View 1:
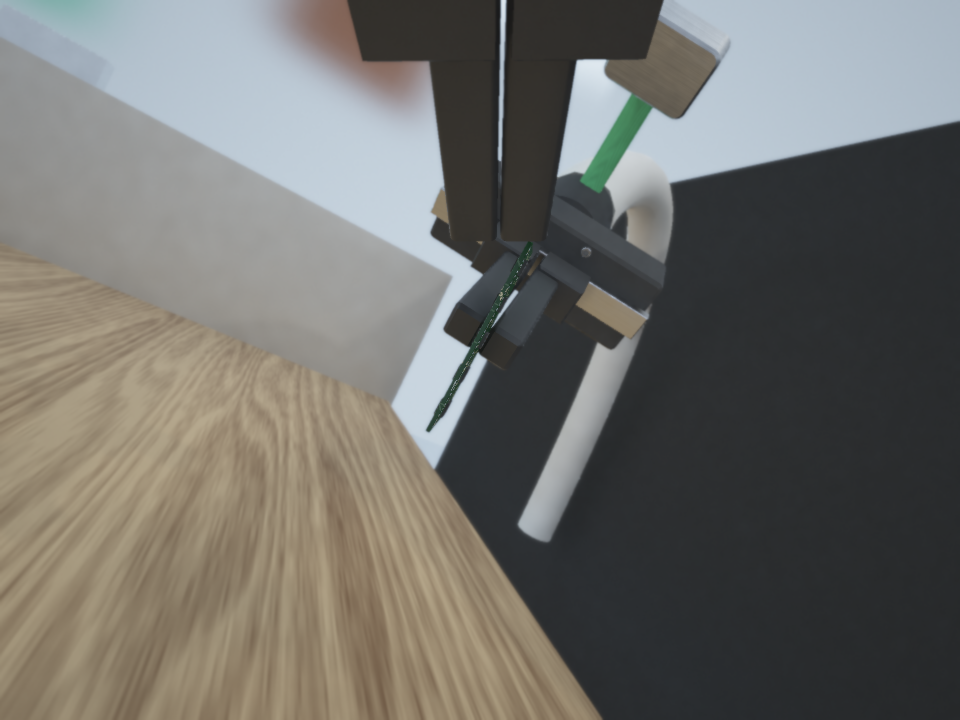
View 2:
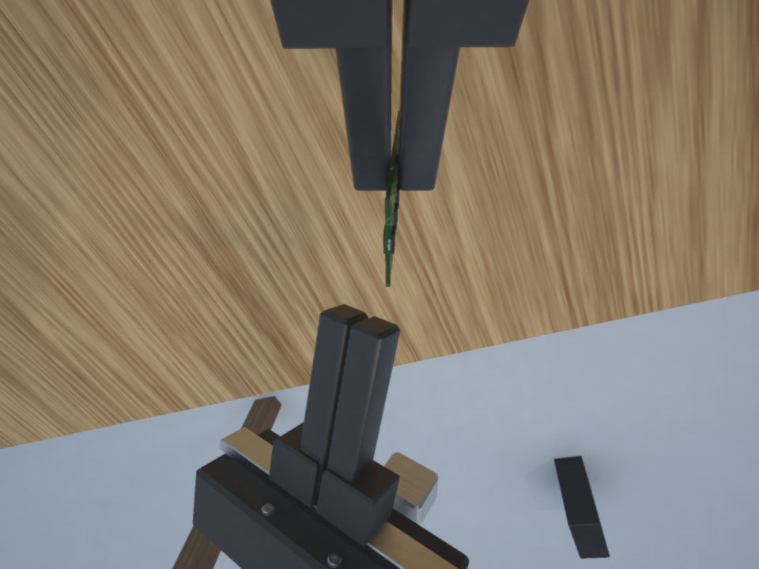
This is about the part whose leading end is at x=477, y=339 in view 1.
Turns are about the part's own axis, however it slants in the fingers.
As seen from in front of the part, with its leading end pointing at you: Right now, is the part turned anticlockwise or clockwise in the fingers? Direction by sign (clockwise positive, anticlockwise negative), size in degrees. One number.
-3.8

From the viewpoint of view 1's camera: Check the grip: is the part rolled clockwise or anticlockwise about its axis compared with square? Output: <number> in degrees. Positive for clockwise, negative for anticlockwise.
-3.8

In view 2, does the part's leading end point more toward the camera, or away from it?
Away

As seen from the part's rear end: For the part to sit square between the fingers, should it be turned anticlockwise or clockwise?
Anticlockwise

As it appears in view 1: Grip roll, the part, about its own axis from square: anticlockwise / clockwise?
Anticlockwise

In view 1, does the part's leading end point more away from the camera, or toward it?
Toward
